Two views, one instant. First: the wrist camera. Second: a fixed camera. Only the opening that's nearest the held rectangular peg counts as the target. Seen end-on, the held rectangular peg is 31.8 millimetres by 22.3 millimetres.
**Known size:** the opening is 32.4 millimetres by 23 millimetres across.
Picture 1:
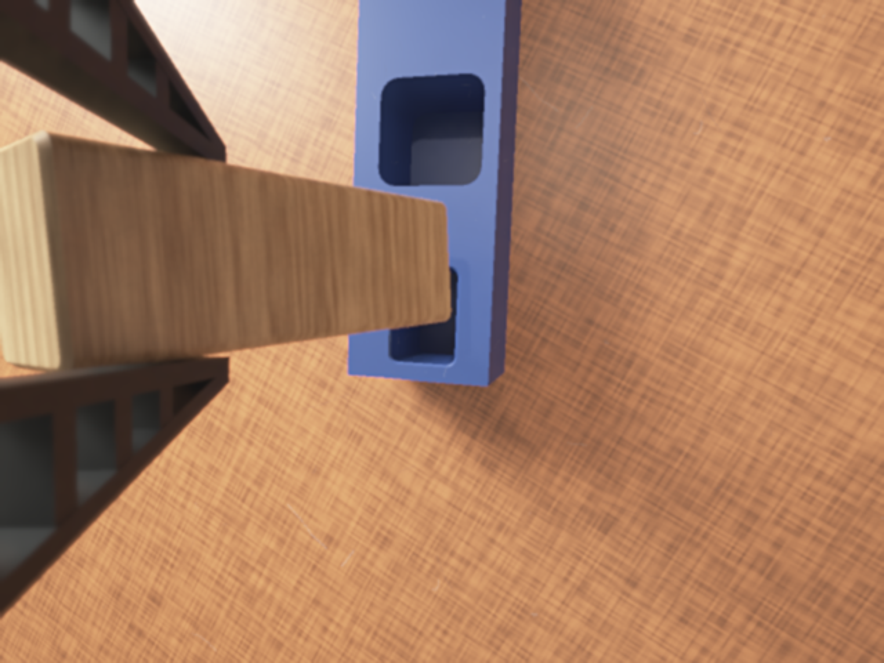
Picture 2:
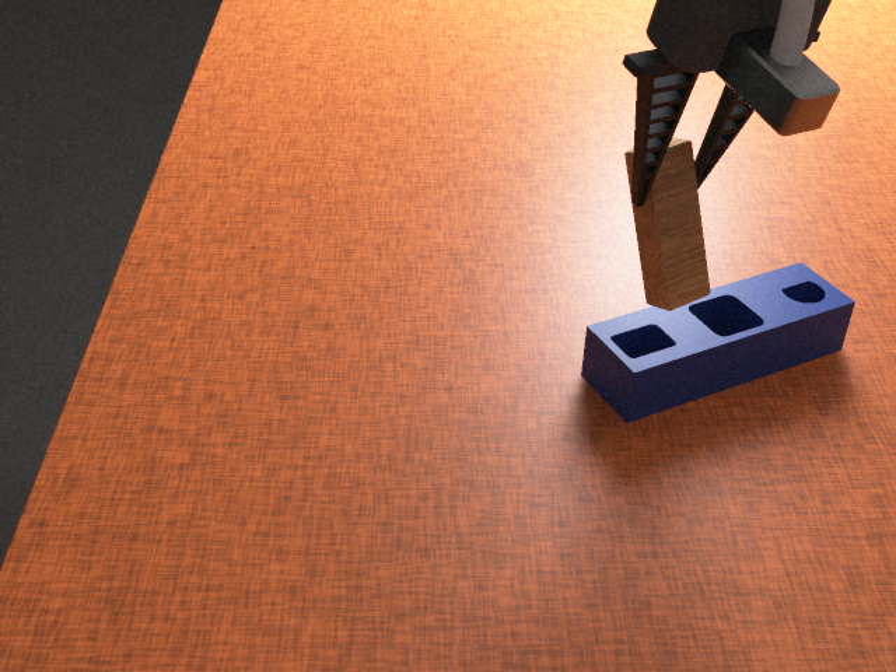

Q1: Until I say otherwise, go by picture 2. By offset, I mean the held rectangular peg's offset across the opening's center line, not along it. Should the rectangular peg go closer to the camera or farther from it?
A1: Closer
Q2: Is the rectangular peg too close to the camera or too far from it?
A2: Too far
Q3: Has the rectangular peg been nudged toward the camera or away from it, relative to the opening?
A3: Away from it
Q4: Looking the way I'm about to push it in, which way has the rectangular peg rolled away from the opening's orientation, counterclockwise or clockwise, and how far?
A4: Counterclockwise, 3°.
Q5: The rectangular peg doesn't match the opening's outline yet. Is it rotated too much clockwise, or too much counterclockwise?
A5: It's rotated too much counterclockwise.
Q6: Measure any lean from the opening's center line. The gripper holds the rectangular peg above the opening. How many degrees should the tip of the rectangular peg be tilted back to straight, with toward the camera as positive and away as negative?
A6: -12°
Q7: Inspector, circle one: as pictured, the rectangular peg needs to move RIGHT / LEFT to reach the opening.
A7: Left
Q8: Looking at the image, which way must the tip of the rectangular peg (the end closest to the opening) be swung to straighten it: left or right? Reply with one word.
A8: left
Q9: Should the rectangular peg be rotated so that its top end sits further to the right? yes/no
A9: yes
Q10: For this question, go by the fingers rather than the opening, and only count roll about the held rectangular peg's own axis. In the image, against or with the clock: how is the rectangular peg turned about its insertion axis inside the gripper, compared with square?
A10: with the clock
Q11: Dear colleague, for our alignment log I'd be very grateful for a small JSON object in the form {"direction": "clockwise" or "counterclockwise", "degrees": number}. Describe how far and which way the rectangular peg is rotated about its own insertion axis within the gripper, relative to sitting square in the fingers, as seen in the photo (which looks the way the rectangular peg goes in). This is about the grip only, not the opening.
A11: {"direction": "clockwise", "degrees": 2}
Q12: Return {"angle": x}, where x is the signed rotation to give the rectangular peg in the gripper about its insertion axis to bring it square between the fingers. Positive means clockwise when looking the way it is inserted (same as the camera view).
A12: {"angle": -2}
